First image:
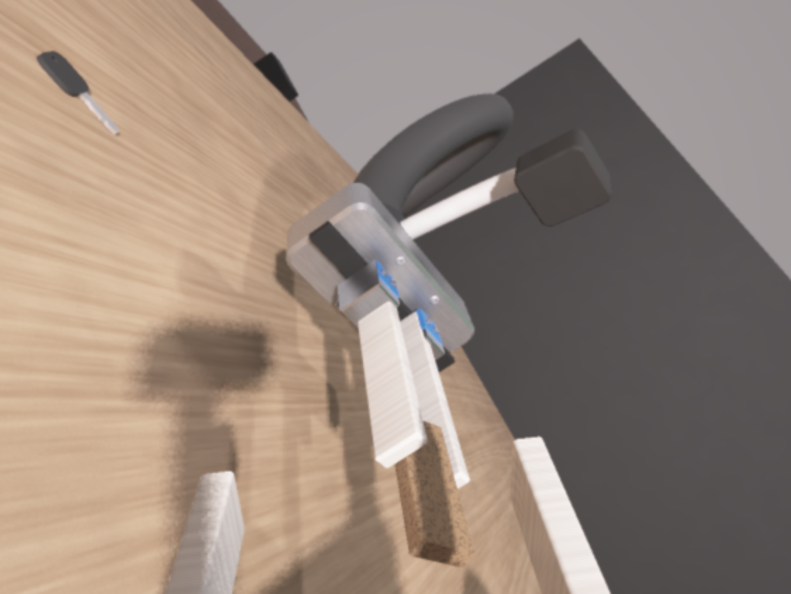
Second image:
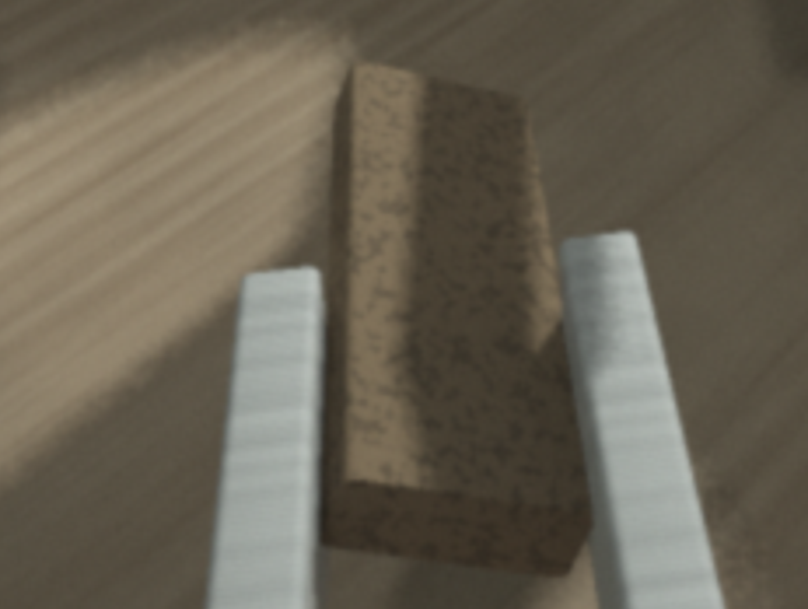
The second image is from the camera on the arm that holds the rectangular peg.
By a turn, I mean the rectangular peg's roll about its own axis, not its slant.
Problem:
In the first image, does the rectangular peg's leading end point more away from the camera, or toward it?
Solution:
toward
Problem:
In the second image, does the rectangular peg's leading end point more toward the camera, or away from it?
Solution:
away
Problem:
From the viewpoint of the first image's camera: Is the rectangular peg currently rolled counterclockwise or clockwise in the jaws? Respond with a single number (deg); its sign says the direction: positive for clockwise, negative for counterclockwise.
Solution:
-22
